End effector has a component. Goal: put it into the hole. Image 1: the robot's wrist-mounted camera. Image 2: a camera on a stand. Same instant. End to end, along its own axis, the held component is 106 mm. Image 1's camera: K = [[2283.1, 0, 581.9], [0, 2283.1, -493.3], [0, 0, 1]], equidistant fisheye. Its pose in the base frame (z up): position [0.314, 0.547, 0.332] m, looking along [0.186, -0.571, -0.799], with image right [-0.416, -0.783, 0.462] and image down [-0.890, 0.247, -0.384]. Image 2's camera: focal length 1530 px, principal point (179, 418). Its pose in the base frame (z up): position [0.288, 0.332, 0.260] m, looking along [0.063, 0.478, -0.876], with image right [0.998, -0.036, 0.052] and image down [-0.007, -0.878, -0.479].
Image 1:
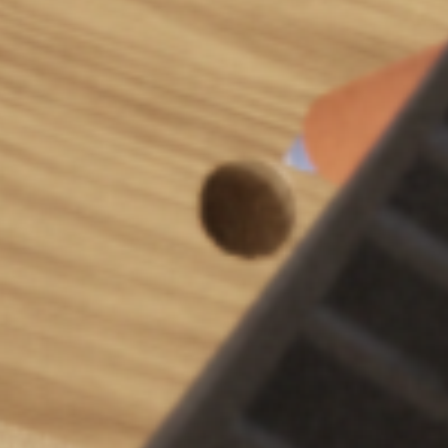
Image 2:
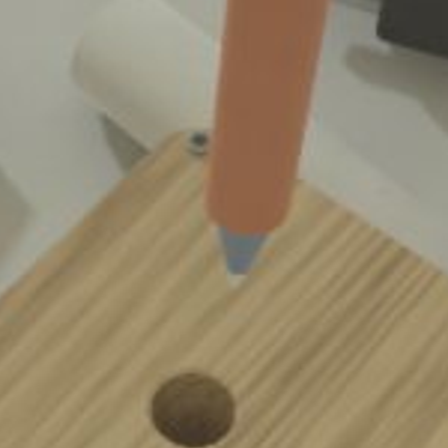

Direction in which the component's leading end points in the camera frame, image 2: [-0.05, 0.48, 0.88]
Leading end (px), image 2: (235, 284)
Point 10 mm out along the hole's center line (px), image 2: (197, 375)

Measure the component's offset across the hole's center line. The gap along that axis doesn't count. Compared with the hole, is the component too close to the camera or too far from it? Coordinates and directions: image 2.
Too far

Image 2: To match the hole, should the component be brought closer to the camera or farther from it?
Closer
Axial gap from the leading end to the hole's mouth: 28 mm
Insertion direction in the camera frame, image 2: [-0.05, 0.48, 0.88]

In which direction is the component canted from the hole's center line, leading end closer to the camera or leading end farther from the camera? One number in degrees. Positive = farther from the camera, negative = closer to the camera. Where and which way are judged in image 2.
0.0
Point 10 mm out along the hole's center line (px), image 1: (276, 198)
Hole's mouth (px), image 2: (193, 408)
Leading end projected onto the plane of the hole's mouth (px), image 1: (210, 189)
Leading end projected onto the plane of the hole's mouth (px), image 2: (219, 386)
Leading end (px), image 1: (287, 160)

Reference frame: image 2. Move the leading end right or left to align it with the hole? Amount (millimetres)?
3 mm left

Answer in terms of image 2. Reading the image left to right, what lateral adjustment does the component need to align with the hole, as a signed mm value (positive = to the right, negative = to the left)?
-3 mm
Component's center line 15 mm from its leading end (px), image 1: (335, 142)
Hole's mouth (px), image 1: (249, 207)
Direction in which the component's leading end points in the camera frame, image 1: [-0.46, 0.38, 0.80]
